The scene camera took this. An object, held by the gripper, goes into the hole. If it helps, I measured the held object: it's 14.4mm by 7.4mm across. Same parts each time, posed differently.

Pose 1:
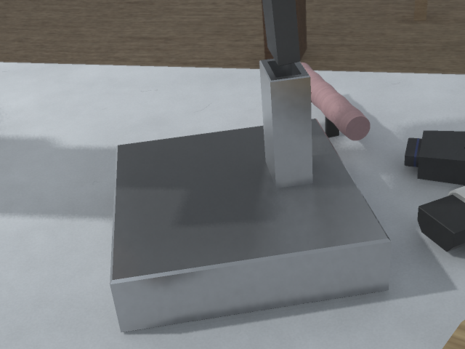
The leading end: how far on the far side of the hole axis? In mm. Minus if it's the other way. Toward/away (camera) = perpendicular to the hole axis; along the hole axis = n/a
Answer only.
+2.2
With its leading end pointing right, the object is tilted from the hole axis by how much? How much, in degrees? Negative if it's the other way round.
+3
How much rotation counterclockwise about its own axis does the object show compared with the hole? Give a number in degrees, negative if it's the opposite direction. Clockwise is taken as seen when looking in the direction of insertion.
+3
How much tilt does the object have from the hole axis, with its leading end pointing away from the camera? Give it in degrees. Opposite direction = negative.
+8
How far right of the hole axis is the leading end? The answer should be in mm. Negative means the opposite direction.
+0.1
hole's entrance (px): [283, 67]

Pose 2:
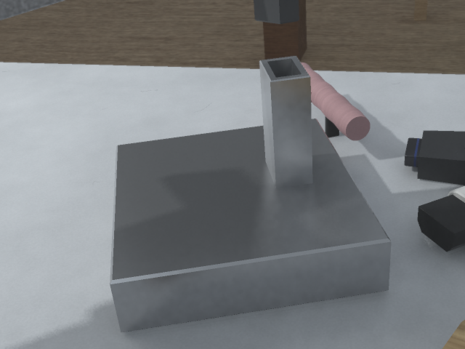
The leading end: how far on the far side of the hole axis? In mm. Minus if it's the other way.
-0.1
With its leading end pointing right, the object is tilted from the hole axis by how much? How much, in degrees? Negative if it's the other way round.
0
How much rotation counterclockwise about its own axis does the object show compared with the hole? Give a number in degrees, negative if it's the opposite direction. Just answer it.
+24
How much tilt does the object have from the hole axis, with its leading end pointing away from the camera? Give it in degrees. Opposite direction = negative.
-9
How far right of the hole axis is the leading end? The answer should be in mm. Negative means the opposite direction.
-1.7
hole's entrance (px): [283, 67]

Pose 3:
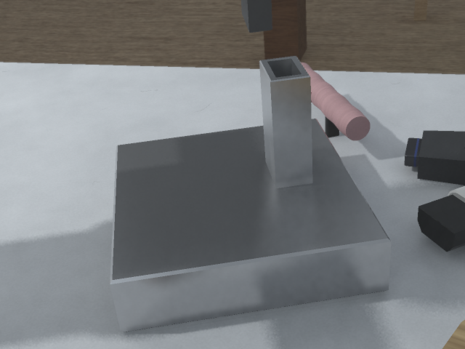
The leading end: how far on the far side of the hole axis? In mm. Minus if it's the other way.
+0.5
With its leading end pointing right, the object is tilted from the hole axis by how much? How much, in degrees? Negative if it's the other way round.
-1
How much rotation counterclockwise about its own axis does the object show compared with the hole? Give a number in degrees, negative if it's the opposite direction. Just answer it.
0
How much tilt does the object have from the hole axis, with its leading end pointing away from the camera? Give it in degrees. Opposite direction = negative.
+8
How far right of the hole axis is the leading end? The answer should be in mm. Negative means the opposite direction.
-8.1
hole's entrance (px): [283, 67]

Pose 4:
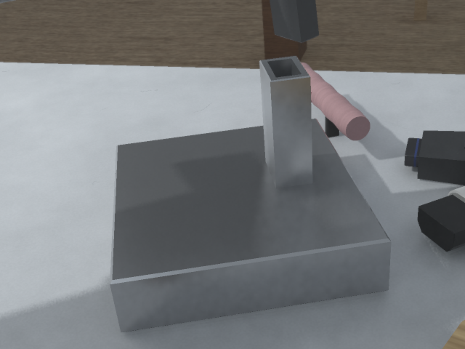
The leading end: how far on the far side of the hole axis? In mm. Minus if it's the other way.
+3.1
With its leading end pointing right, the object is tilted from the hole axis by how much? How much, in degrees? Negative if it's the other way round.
+5
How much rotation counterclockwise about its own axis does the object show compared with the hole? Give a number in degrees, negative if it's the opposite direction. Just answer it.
+25
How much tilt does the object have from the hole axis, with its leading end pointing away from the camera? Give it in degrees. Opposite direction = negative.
+1
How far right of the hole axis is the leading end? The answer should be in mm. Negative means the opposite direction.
+4.6
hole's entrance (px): [283, 67]

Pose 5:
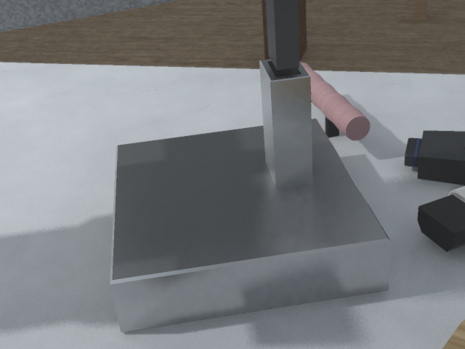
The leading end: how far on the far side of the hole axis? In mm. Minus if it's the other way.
0.0
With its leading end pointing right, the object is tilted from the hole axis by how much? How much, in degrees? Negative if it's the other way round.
0
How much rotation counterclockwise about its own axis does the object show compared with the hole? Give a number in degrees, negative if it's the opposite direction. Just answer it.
0
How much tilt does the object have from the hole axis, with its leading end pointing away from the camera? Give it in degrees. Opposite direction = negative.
0
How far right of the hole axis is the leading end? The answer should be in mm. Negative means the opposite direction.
0.0
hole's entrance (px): [283, 67]

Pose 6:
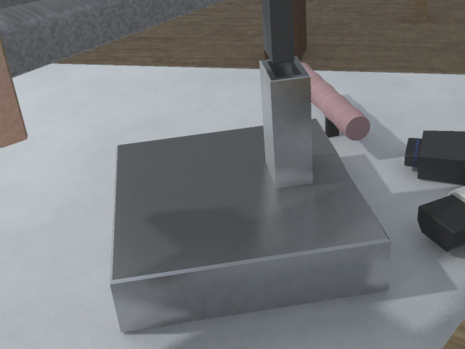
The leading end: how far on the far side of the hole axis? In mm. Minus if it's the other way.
+3.4
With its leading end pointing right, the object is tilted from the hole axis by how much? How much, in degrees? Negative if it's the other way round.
0
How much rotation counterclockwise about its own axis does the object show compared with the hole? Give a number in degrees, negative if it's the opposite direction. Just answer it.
+1
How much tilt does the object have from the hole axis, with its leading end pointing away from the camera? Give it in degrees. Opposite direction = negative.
+2
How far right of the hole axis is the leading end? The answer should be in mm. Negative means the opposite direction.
-1.5
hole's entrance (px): [283, 67]

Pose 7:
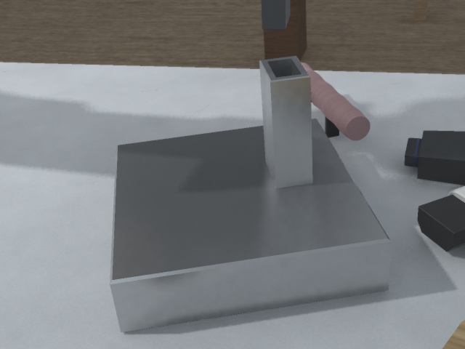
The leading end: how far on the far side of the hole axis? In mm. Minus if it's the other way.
-1.0
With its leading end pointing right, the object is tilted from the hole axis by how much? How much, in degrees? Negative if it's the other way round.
-2
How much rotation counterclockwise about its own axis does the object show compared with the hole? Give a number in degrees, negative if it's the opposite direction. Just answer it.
-18
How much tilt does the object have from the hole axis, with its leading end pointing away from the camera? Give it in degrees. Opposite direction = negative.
+1
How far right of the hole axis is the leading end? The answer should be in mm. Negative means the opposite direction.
-1.8
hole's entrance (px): [283, 67]

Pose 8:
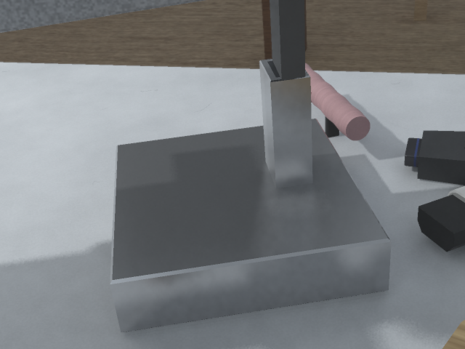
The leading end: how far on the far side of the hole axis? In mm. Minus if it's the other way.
-12.0
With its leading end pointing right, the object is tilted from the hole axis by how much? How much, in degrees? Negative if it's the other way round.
0
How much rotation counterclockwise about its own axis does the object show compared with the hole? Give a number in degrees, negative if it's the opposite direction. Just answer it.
0
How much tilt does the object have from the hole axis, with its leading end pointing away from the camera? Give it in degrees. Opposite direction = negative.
+5
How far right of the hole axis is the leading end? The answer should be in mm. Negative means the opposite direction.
+1.4
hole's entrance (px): [283, 67]
